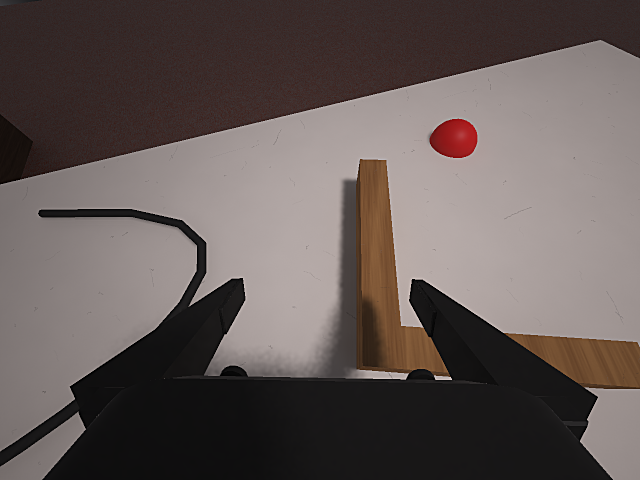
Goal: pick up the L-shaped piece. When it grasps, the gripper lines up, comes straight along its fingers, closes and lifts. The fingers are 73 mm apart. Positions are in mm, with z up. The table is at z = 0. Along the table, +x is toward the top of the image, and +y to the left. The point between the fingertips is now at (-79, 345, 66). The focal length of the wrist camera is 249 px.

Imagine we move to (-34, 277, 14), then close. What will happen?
A finger hits the L-shaped piece on the way in.

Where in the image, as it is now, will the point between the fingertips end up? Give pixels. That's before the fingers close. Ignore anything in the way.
(422, 252)

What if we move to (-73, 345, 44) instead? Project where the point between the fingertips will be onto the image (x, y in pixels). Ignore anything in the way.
(326, 293)

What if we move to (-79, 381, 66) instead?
(245, 289)

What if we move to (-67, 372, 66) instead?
(270, 266)

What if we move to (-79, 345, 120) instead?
(326, 218)

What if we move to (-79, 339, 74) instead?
(342, 282)

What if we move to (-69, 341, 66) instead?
(336, 267)

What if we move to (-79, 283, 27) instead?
(435, 311)
